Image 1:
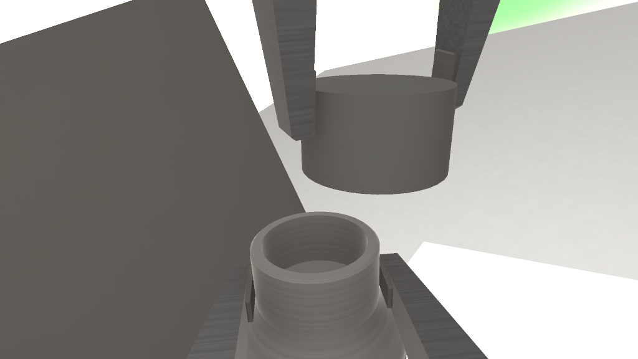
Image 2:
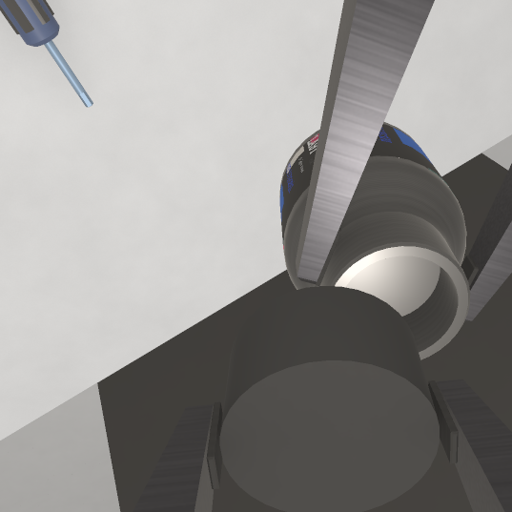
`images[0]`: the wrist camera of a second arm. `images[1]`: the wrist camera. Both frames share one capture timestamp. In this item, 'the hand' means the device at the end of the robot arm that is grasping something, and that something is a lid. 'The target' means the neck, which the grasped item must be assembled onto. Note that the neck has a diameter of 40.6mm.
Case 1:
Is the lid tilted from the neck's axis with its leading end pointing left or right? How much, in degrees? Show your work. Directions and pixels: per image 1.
Leading end at (373, 166)
20 mm back along its center line: (375, 103)
If it were straight, that would be at (374, 104)
The difference has a component of 1.9 px right
At about 3.38 px/mm, that's 1.9 / 3.38 = 0.6 mm
Its back end leans asin(0.6 / 20) = 2° that way, so its leading end points left
=> Left, 2 degrees
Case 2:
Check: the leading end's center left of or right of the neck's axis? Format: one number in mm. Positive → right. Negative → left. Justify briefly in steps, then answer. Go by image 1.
Leading end at (373, 166), neck at (314, 240)
Gap along the axis ≈ 20.0 mm
Pushed straight on, it lands at (372, 221)
Its miss has a component of 58.8 px right
Scale that way ≈ 3.08 px/mm
Offset = 58.8 / 3.08 = 19.1 mm
=> 19.1
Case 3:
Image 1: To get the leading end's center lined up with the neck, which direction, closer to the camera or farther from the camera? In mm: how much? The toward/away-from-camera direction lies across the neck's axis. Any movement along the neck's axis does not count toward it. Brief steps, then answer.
Image 1: leading end at (373, 166), neck at (314, 240)
Image 2: leading end at (324, 363), neck at (398, 309)
Let g be the gap along the axis, d the offset away from image 1's camera, and s the offset to the right in image 1
s ≈ 19.1 mm
In image 1 it looks 22.0 mm out along the axis: 0.85 g + 0.53 d - 0.05 s = 22.0
In image 2 it looks -21.3 mm across the axis (right is positive): -0.73 d - 0.68 s = -21.3
Solving: g = 19.9 mm, d = 11.4 mm
=> Closer, 11.4 mm
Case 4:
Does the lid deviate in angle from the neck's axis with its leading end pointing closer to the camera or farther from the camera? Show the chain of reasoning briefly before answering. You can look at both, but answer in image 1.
If it were straight, the lid would be seen about 68° from end-on
It's seen about 71° from end-on
Its back end leans 71 - 68 = 3° farther from the camera, so its leading end points closer to the camera
=> Closer
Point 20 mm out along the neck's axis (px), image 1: (311, 182)
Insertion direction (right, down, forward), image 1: [0.05, 0.92, 0.39]
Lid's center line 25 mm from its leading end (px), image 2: (330, 441)
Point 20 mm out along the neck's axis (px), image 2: (414, 354)
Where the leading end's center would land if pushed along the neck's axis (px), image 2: (317, 317)
